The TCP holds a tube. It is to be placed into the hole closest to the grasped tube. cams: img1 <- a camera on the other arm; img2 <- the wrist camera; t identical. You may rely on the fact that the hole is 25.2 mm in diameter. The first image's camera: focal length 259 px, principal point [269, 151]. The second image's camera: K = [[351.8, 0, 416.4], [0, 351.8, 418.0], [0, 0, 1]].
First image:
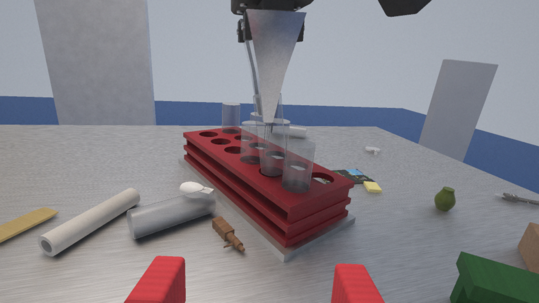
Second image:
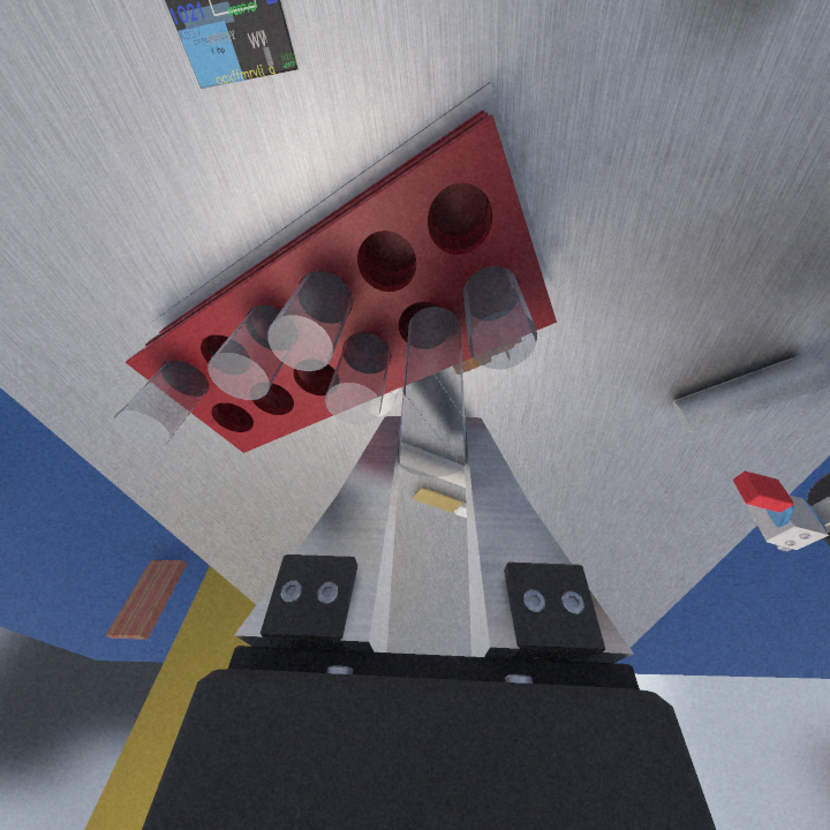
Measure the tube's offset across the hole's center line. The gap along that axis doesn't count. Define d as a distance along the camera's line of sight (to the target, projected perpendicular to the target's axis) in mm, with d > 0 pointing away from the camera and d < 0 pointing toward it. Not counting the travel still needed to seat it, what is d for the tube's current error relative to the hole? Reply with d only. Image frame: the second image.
-1

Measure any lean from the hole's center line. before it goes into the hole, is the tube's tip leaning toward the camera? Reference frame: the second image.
yes

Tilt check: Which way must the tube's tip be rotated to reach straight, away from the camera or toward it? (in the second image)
The tip must be rotated 10° away from the camera.
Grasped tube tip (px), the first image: [274, 170]
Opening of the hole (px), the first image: [271, 171]
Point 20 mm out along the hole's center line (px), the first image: [273, 152]
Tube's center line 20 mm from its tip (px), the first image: [272, 151]
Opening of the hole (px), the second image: [424, 326]
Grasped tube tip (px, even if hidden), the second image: [434, 327]
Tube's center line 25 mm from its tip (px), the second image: [433, 365]
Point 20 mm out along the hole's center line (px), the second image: [423, 349]
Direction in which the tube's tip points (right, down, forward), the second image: [0.04, -0.80, 0.60]
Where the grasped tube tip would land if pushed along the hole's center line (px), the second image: [434, 324]
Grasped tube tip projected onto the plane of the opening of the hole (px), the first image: [273, 173]
